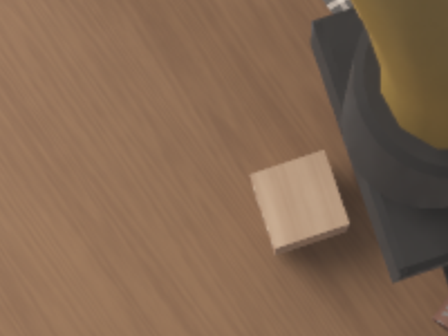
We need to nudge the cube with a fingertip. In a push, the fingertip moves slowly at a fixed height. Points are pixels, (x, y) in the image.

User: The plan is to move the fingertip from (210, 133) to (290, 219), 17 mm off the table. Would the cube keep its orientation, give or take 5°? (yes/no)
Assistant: no
